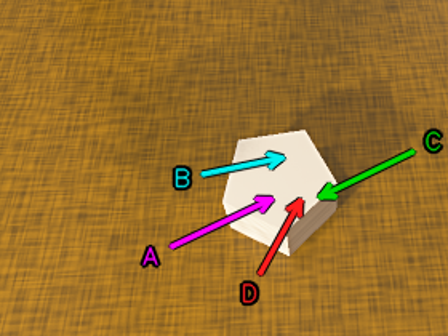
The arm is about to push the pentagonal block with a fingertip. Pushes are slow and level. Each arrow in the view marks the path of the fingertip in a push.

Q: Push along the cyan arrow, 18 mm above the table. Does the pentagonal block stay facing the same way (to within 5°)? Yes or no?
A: No
